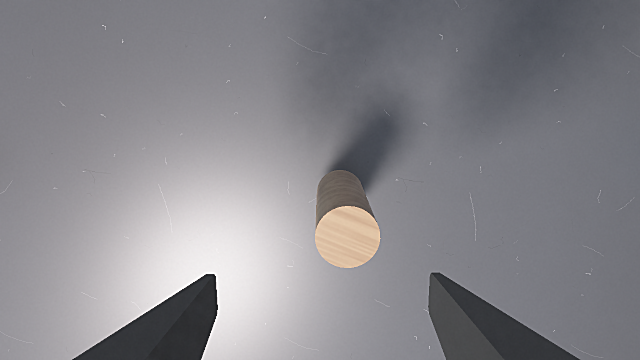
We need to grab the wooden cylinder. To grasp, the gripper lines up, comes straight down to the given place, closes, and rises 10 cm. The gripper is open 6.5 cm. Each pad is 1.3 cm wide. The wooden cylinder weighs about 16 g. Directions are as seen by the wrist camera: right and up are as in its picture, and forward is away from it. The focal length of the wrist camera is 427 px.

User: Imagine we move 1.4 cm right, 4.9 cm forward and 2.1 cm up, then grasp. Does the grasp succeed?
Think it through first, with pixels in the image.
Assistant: Open fingertips: (279, 211) and (433, 210)
Their height above the table: 3.4 cm
Way in: clear.
The fingers overlap it by 3.0 cm from their tips.
Width at the pads: 2.3 cm
Once gripped, the pads press on it head-on.
Weight: about 16 g
Center of mass: (343, 211), 0.1 cm horizontally from the middle of where it's gripped
The pads can hold that.
Answer: Yes
